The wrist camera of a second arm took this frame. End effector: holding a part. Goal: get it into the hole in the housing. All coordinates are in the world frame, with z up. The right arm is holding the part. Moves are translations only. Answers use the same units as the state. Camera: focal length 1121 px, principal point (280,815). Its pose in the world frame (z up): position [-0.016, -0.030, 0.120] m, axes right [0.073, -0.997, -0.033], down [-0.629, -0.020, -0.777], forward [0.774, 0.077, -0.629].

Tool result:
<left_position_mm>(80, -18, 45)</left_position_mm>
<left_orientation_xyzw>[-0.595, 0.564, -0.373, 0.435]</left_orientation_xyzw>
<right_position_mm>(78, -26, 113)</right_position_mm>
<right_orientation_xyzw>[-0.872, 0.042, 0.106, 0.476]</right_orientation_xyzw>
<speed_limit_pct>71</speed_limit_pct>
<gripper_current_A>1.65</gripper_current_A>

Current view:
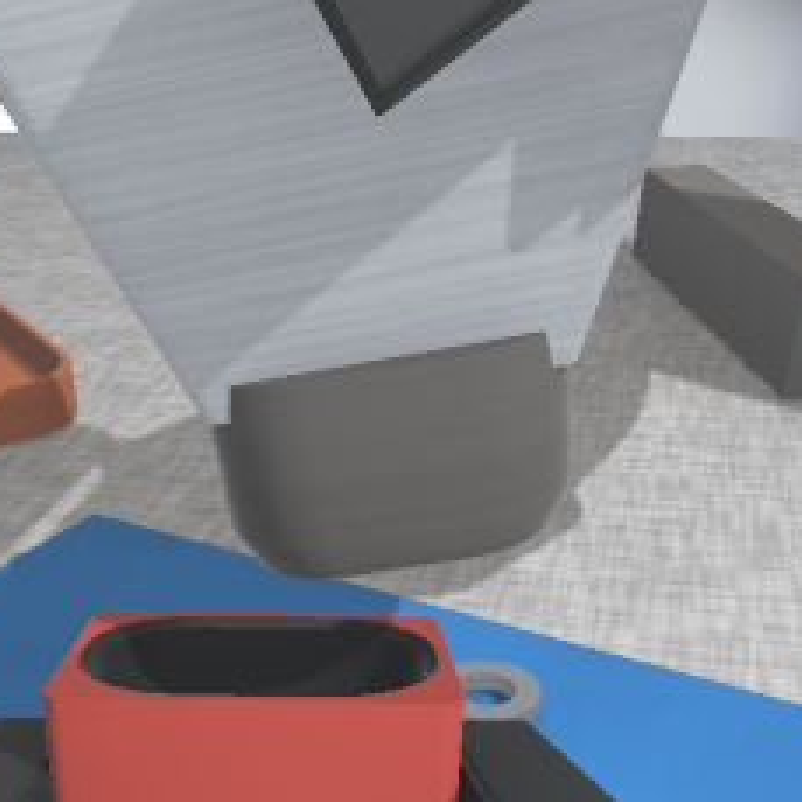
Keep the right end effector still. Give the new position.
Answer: (78, -26, 113)
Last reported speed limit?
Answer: 71%
